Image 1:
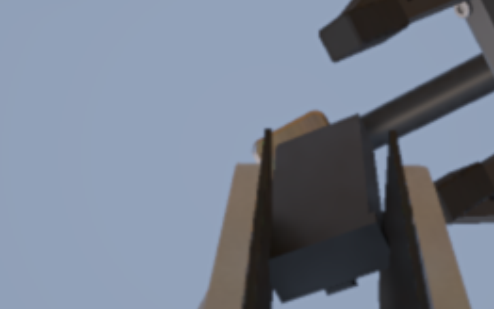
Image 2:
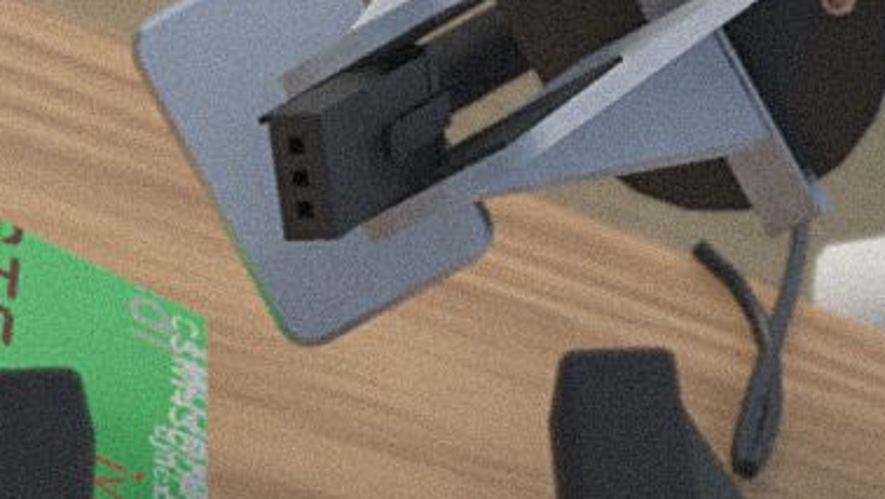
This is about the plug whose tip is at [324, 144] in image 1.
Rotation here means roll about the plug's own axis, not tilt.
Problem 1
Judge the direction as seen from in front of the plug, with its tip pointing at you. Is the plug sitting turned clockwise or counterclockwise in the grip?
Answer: clockwise
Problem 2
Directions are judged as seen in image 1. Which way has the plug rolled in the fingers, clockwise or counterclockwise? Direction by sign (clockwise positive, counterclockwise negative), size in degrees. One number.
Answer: -25
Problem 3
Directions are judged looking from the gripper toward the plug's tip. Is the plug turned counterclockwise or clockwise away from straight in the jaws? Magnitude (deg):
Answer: counterclockwise, 25°
